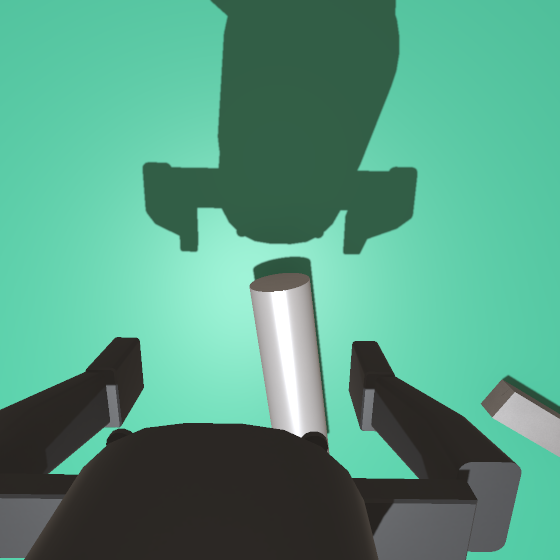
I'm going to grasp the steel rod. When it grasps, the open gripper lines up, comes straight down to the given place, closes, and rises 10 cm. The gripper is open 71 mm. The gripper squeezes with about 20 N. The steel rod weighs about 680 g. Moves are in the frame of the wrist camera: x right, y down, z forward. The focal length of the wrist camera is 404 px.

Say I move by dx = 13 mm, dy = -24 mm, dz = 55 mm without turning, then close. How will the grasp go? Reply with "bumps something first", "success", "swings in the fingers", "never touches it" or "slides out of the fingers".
never touches it

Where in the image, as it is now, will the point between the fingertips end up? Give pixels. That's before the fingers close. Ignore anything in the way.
[283, 291]
